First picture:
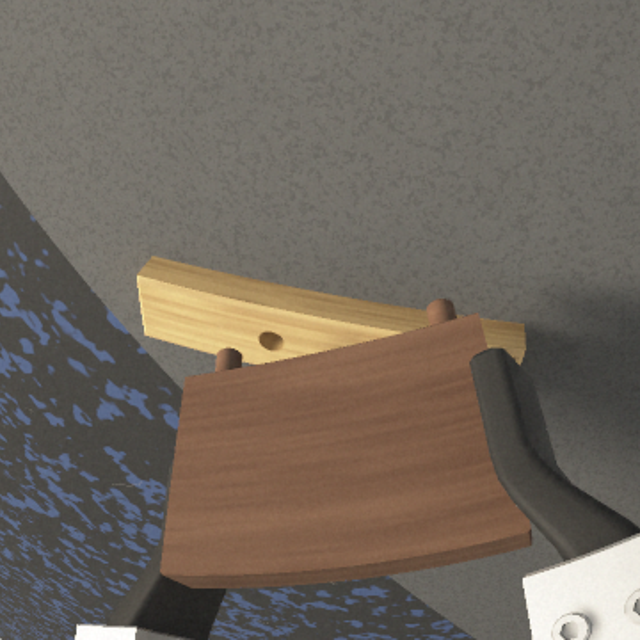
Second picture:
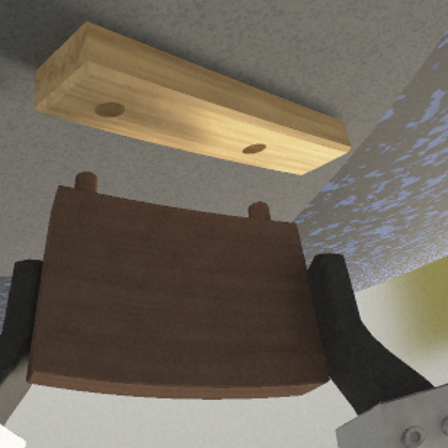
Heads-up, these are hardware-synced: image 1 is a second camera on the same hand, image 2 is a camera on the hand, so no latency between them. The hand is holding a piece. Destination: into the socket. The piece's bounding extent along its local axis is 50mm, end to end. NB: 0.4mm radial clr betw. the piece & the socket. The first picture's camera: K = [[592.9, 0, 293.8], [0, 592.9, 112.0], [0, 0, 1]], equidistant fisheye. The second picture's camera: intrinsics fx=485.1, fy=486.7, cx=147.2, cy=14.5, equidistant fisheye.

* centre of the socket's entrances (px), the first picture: (366, 360)
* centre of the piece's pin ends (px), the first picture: (331, 332)
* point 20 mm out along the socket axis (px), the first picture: (349, 425)
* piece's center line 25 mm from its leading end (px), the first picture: (336, 441)
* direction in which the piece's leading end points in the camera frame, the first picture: [0.00, -0.53, 0.85]
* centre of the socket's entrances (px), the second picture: (191, 133)
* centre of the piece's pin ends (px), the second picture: (176, 194)
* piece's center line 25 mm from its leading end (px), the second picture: (181, 283)
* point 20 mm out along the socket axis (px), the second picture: (204, 217)
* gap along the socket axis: 8.8 mm
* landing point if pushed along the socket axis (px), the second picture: (172, 161)
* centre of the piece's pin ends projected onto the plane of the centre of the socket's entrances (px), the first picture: (340, 306)
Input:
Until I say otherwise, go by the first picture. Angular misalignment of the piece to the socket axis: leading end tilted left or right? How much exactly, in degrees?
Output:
17° left
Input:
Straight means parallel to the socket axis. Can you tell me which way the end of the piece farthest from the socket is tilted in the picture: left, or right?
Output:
Right
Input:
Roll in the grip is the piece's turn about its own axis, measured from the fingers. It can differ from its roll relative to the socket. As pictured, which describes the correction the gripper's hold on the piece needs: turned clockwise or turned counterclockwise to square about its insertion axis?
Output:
It needs to be turned counterclockwise.
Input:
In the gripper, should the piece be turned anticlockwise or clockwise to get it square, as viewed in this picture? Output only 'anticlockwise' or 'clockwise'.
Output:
anticlockwise
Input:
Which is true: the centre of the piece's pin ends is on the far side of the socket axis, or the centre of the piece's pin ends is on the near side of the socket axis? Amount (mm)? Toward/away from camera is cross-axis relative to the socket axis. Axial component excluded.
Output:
14.0 mm to the near side
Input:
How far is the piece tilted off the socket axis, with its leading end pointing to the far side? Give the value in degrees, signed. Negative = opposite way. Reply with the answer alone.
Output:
-9
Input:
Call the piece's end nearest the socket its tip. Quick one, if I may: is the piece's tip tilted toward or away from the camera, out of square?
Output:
Toward
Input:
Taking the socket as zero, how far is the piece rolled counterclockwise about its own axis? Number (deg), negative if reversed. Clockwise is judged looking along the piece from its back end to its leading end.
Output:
21
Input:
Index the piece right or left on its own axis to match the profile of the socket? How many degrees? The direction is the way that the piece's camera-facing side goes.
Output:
21° right
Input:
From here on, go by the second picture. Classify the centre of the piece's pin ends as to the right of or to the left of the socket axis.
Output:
left
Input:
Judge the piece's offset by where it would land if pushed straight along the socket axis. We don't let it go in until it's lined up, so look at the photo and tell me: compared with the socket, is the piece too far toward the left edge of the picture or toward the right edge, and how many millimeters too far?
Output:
Toward the left edge, 5.6 mm
